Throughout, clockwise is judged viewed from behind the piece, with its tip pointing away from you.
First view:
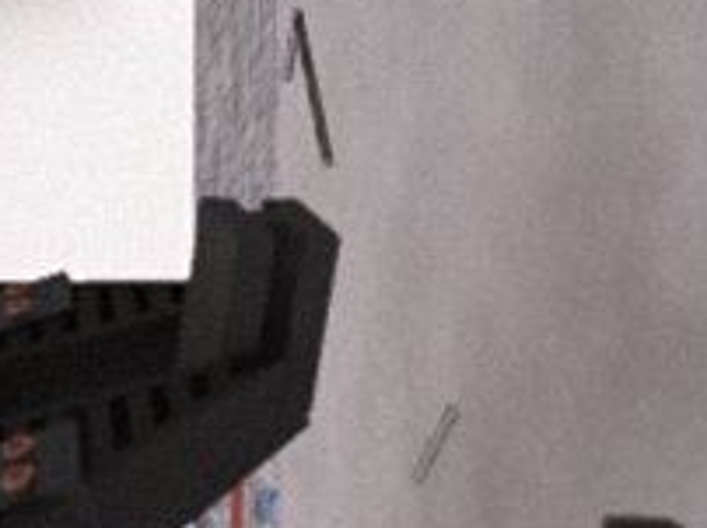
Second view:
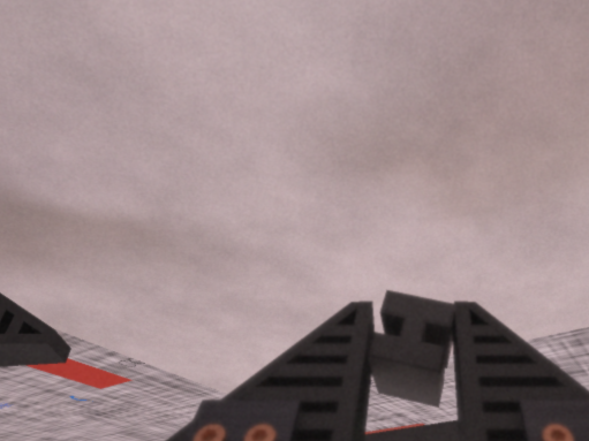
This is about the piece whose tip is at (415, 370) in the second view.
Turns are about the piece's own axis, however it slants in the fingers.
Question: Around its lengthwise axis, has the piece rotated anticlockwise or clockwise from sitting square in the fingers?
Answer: Clockwise
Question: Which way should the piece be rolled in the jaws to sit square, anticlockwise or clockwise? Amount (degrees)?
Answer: 13° anticlockwise
